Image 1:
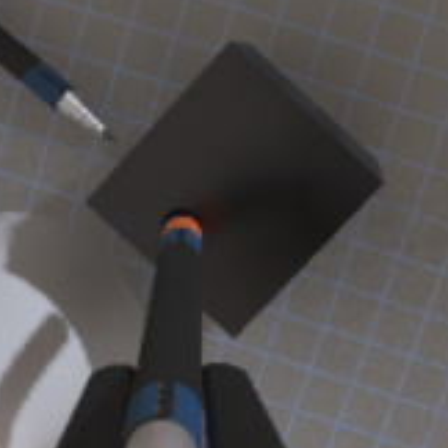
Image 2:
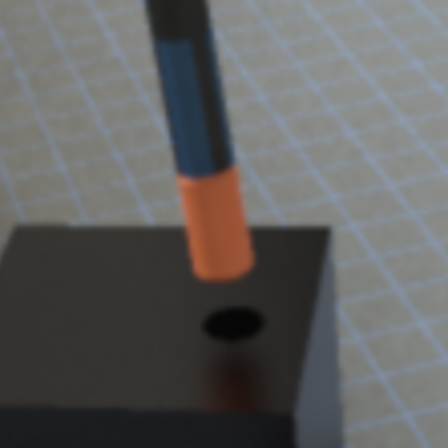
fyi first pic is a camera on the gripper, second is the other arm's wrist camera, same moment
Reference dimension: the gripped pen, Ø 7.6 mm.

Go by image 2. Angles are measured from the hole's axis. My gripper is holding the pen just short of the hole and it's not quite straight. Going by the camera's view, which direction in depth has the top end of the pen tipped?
Away from the camera

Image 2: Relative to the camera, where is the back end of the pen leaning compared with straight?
Away from the camera

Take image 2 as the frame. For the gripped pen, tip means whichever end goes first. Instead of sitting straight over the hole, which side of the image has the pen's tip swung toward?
Right

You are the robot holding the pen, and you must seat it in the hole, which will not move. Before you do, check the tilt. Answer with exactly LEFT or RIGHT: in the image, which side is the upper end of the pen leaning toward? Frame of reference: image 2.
LEFT

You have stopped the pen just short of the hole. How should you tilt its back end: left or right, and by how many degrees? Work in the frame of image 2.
Right, 4.3°

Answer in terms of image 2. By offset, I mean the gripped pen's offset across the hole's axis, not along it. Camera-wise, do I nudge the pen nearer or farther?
nearer

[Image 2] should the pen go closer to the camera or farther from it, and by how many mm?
closer to the camera, 1 mm
